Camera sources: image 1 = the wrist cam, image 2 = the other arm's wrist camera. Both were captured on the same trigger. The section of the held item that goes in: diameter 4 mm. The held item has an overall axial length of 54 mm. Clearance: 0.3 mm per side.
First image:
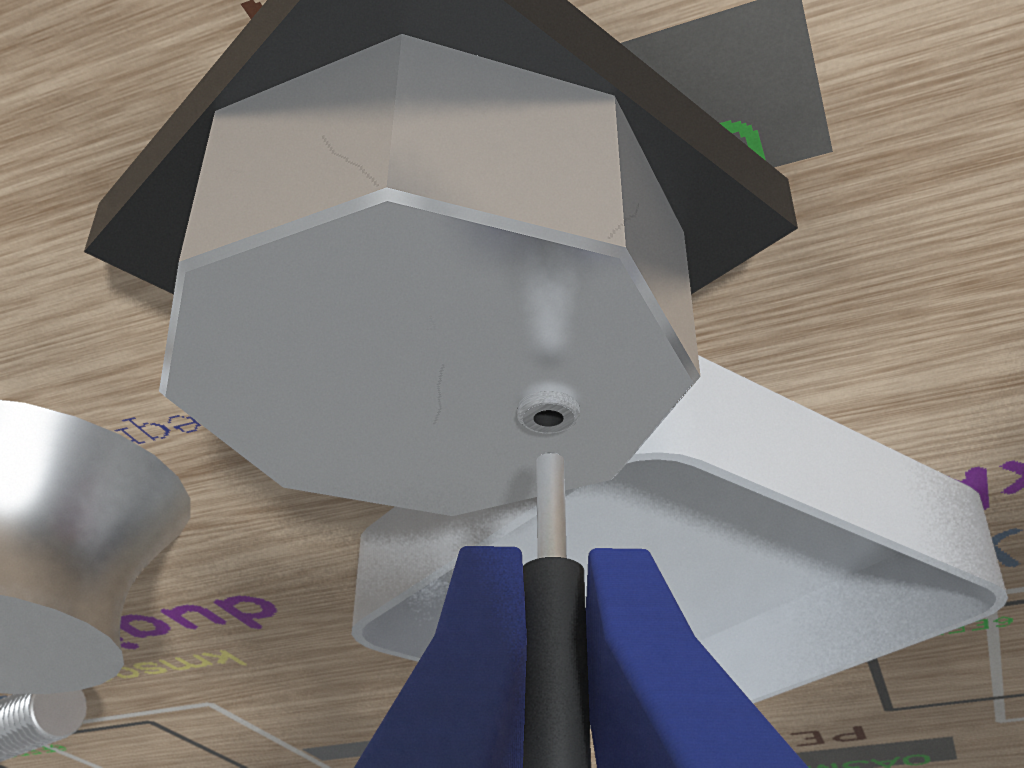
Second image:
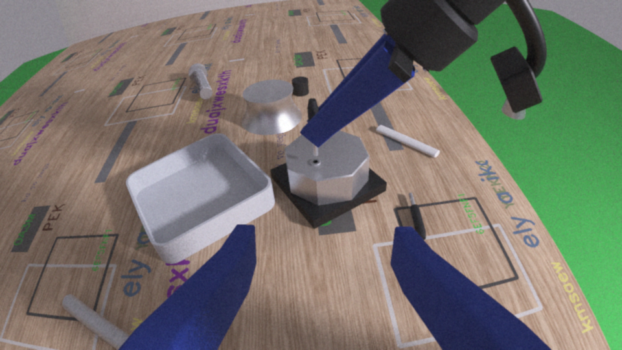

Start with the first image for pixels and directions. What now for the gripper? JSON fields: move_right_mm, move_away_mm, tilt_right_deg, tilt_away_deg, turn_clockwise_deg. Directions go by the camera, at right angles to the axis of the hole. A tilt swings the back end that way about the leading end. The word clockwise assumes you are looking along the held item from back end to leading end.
{"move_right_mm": -0.2, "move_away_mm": 0.7, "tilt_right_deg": 0, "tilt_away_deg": 0, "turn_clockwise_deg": 0}
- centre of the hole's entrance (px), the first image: [548, 418]
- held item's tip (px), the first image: [550, 456]
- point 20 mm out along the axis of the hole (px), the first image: [550, 539]
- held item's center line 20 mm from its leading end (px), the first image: [552, 584]
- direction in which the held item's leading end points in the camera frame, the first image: [0.00, -0.82, 0.58]
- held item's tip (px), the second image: [315, 155]
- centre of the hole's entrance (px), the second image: [315, 161]
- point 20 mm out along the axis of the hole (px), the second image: [314, 143]
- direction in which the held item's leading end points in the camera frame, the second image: [0.05, 0.75, 0.66]
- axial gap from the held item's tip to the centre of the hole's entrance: 7.2 mm
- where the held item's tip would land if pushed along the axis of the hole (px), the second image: [316, 161]
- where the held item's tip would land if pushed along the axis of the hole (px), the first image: [549, 415]
